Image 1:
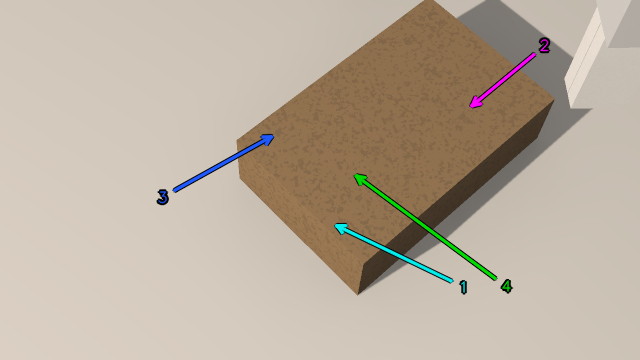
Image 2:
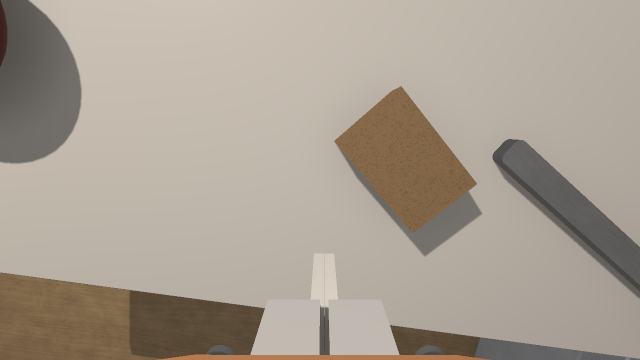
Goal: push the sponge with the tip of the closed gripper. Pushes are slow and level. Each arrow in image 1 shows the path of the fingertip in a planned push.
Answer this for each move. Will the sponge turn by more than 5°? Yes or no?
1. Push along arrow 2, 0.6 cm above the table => No
